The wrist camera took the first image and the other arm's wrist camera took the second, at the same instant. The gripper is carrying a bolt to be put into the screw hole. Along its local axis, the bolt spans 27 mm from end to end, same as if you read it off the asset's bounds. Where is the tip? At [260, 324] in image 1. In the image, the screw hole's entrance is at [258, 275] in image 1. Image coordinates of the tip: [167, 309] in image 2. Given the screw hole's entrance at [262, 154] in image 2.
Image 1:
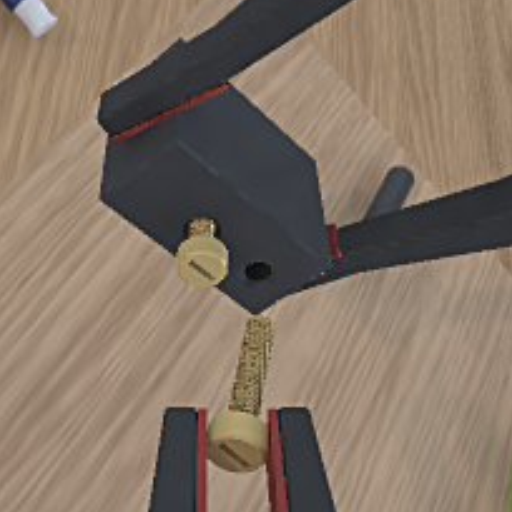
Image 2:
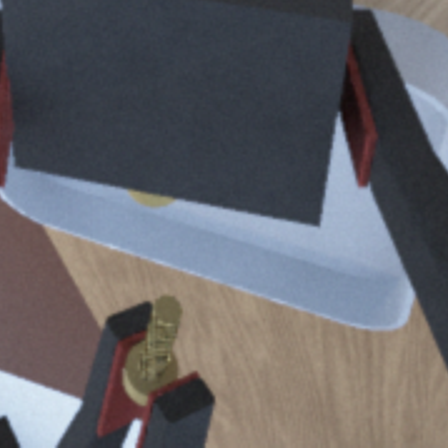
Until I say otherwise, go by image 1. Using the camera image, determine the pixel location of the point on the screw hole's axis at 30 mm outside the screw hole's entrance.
[266, 389]
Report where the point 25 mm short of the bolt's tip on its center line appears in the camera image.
[237, 443]
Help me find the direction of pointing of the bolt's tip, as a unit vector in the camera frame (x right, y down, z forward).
[0.19, -0.65, 0.73]
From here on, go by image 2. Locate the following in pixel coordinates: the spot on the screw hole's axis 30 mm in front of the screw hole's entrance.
[249, 280]
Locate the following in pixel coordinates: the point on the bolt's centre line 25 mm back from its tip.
[150, 373]
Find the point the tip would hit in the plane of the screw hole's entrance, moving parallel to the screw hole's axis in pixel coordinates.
[172, 188]
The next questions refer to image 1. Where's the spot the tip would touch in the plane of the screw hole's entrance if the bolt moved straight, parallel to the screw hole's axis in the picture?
[253, 218]
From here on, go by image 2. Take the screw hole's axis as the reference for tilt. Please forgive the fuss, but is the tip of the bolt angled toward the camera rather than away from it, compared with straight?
Yes
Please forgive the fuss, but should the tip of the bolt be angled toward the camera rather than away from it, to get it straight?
No
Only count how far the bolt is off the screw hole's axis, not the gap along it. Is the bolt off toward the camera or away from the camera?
toward the camera
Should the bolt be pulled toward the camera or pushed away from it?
pushed
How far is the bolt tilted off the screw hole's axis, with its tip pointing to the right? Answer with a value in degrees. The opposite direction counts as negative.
7
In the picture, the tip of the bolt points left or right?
right
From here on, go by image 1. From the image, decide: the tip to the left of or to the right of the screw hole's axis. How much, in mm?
Left, 0.1 mm
